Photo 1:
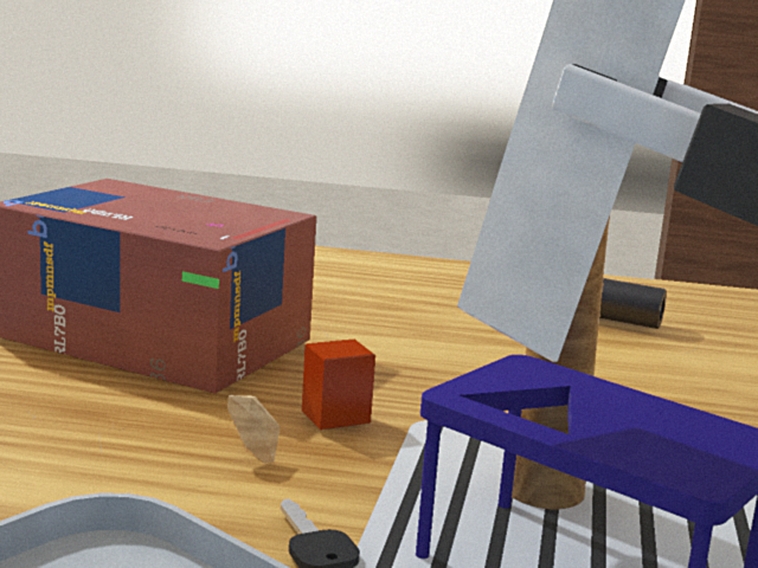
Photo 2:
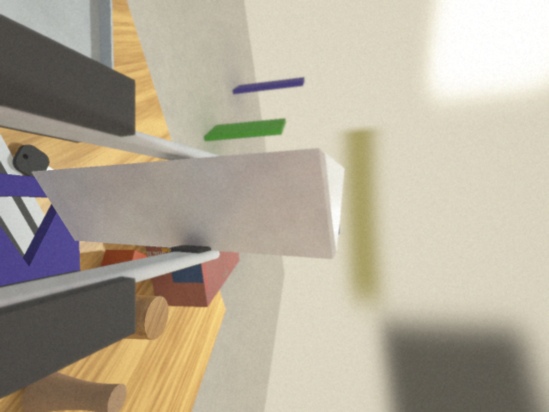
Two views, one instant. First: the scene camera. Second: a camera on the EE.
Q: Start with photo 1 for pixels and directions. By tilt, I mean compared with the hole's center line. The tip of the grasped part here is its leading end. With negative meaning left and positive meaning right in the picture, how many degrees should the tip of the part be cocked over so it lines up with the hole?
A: 11°

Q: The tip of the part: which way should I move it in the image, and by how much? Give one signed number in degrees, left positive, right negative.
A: -11°

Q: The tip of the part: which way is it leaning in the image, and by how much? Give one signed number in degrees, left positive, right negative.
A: 11°

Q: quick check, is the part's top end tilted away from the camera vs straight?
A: no

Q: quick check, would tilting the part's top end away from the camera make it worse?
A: no

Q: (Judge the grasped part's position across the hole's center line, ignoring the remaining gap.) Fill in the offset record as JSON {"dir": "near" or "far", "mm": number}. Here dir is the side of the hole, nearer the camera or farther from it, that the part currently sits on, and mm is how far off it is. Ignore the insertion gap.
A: {"dir": "near", "mm": 8.9}

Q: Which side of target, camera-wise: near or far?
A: Near.

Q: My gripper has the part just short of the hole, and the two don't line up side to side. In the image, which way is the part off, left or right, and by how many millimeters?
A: Left, 5.8 mm

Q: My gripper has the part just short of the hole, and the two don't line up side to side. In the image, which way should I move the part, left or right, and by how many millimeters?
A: Right, 5.8 mm
